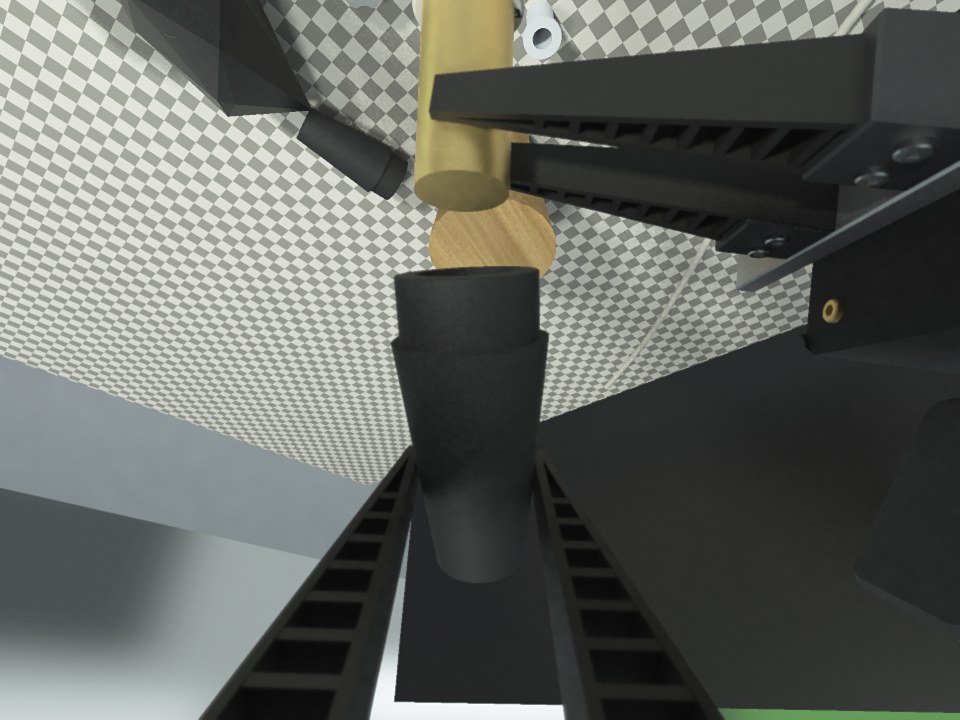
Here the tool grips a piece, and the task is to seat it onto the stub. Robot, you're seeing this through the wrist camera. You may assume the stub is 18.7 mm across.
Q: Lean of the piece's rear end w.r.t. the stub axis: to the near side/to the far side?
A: far side
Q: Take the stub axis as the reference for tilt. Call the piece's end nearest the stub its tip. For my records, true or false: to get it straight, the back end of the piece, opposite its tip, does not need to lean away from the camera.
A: True
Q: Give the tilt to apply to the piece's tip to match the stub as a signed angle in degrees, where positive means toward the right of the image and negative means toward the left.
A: +5°
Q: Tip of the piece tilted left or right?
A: Left
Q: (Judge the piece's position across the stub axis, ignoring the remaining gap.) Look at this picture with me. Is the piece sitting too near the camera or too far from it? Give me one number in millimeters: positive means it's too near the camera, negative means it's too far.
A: +3 mm
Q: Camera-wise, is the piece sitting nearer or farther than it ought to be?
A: nearer
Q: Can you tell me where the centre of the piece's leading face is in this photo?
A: [466, 271]
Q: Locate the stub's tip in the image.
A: [461, 192]
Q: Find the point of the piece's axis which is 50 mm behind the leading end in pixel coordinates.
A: [478, 511]
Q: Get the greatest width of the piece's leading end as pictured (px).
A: 146 px
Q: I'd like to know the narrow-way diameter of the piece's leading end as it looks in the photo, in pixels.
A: 11 px
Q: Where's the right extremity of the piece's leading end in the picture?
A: [538, 268]
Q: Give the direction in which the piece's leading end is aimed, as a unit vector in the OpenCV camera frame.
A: [-0.04, -0.97, -0.25]
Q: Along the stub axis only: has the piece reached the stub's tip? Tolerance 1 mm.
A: no
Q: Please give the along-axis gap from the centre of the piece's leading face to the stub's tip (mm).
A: 16 mm
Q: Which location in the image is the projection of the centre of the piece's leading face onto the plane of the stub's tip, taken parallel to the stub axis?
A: [469, 187]
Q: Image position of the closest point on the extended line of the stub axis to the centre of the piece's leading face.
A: [458, 275]
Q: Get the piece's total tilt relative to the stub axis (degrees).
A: 21°
